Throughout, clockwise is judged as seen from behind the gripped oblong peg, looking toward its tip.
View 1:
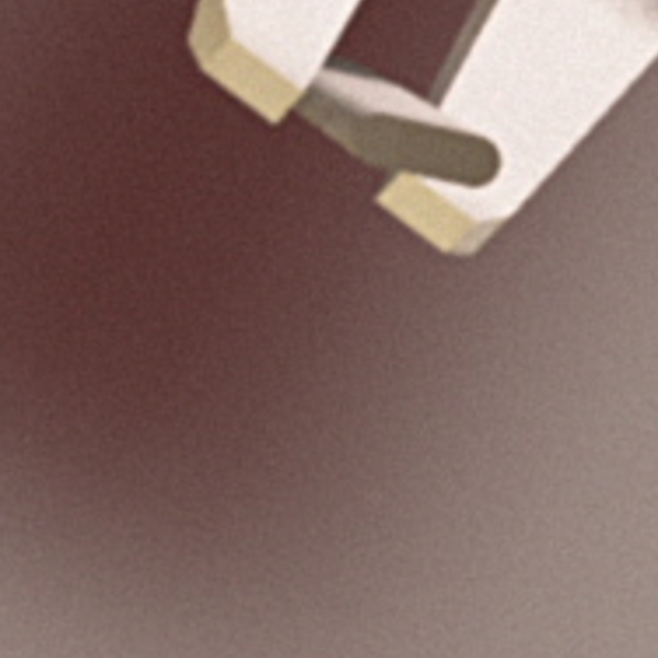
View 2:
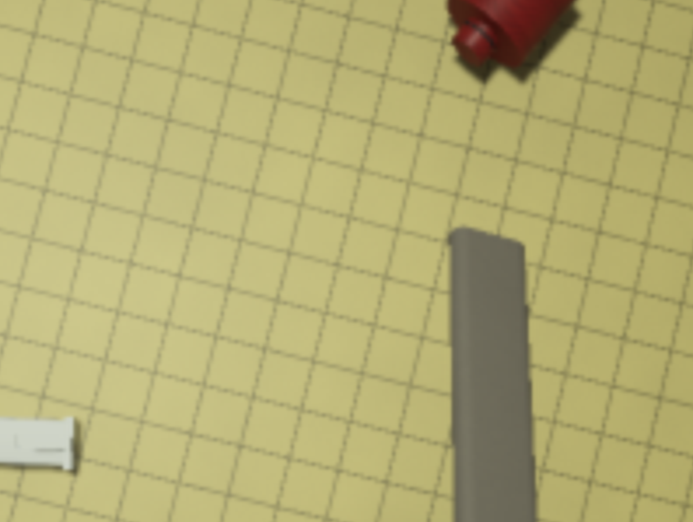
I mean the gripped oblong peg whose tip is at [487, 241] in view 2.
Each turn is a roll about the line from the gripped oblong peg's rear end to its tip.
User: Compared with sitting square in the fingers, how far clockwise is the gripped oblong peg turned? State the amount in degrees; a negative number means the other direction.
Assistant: 24
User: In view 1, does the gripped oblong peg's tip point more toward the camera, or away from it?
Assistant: toward
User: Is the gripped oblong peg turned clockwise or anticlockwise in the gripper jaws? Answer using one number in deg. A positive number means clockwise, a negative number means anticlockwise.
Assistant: 24
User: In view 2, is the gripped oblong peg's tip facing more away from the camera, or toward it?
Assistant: away
